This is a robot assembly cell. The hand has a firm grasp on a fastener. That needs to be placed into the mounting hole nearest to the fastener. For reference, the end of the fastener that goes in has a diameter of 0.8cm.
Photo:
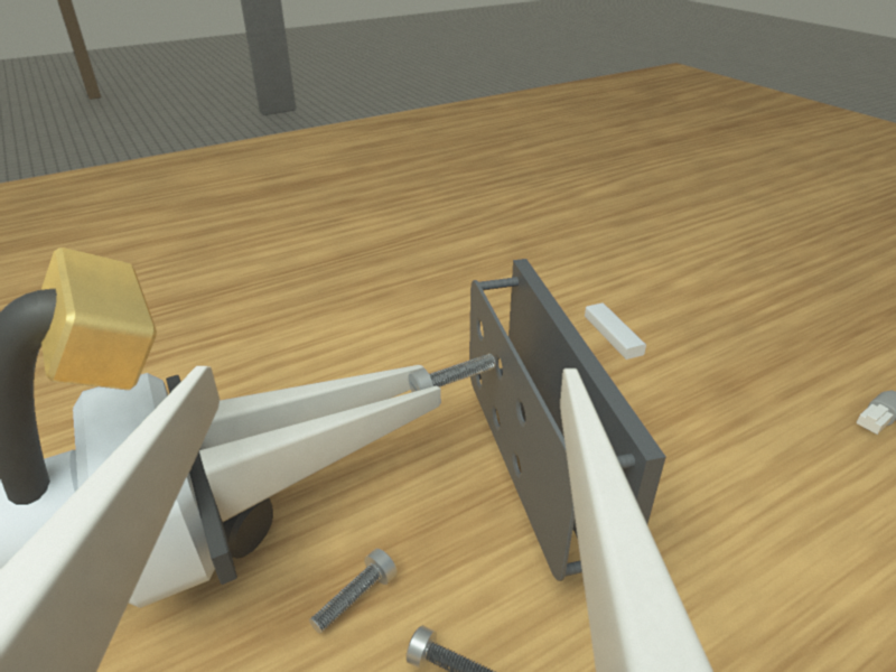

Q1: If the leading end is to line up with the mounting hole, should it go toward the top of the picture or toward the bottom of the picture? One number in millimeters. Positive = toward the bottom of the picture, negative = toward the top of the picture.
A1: 3.7
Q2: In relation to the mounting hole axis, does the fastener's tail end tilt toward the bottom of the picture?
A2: yes
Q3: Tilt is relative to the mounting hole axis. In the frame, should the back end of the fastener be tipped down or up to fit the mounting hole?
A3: up
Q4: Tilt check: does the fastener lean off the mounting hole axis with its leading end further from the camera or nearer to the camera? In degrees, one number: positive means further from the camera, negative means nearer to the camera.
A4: 10
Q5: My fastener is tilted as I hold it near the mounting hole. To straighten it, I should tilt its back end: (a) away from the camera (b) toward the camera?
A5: a
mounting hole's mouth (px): (498, 367)
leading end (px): (492, 360)
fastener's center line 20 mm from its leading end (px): (455, 373)
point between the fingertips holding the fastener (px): (431, 384)
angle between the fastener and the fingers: 0°
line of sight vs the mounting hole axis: 75°
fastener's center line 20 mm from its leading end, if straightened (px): (452, 367)
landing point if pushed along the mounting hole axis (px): (498, 360)
